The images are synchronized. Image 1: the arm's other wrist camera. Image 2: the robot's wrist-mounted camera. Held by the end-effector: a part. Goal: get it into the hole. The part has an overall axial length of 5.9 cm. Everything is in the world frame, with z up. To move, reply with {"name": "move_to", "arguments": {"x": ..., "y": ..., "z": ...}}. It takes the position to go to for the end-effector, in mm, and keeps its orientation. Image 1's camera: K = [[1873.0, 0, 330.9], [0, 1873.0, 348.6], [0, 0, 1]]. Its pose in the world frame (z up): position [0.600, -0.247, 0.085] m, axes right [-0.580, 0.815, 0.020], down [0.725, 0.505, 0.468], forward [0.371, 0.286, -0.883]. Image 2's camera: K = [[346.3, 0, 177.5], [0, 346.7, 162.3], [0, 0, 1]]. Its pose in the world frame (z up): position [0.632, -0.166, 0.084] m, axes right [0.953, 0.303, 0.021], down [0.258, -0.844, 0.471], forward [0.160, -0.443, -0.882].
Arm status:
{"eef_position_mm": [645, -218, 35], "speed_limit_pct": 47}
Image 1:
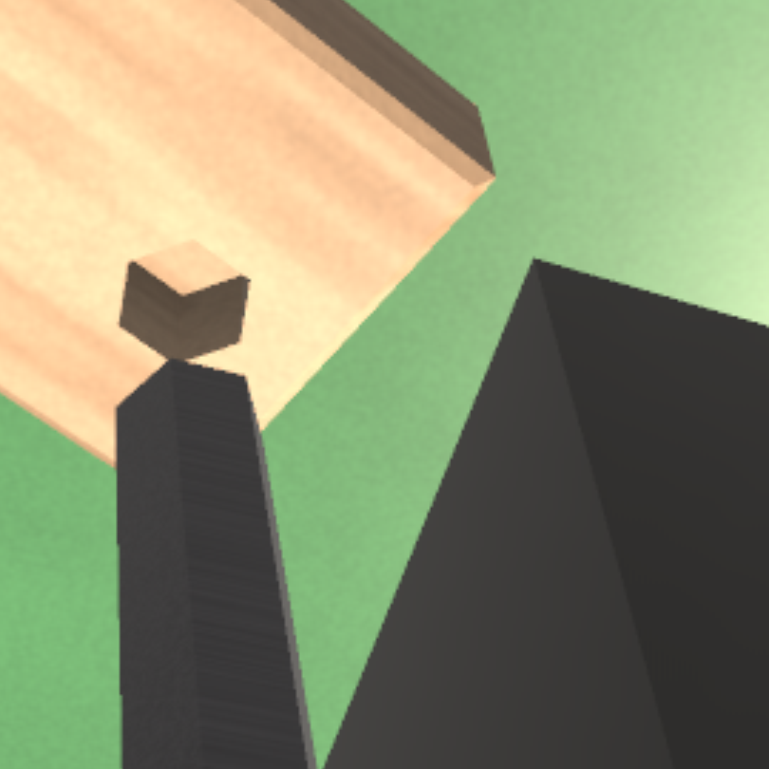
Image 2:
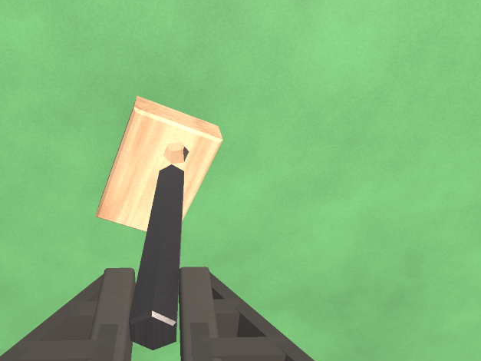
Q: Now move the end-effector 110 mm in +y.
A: {"name": "move_to", "arguments": {"x": 645, "y": -108, "z": 35}}
